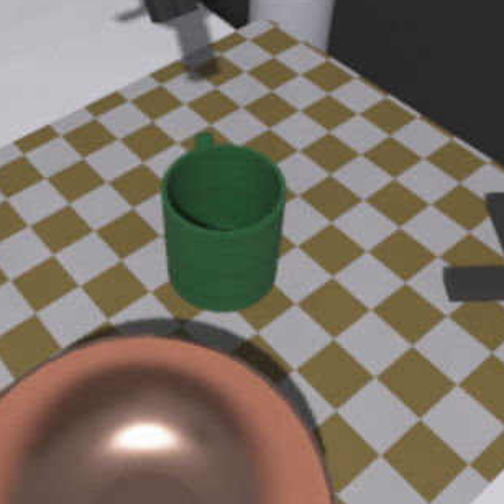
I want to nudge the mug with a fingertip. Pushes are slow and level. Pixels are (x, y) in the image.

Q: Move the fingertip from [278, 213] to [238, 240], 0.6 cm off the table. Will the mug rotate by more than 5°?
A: No
